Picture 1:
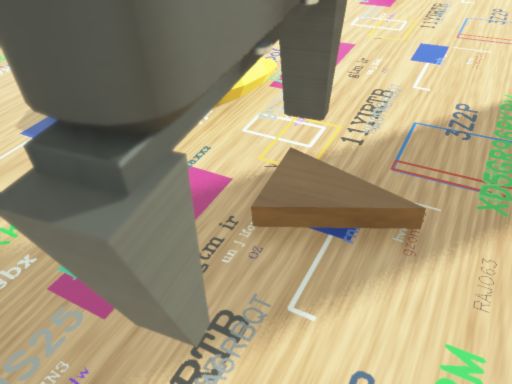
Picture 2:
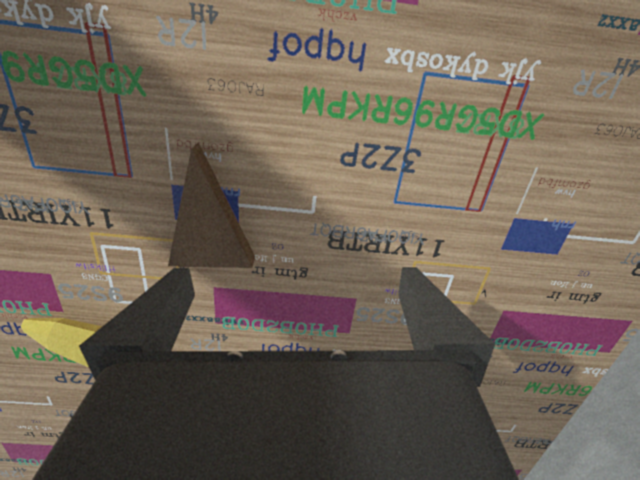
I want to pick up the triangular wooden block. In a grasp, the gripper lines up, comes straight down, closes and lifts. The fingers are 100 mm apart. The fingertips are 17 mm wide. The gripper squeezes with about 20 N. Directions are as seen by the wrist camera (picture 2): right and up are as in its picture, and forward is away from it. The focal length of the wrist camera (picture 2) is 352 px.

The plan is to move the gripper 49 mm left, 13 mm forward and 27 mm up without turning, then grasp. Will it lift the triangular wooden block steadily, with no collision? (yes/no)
no

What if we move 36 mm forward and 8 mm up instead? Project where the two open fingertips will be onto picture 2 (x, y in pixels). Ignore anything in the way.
(214, 260) and (386, 260)

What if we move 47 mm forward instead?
(219, 272) and (382, 271)

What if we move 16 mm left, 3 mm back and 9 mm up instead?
(156, 263) and (368, 262)

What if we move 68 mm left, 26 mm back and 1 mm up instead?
(2, 285) and (249, 285)

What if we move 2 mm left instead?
(188, 281) and (395, 280)

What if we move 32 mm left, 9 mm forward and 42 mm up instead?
(136, 196) and (333, 196)
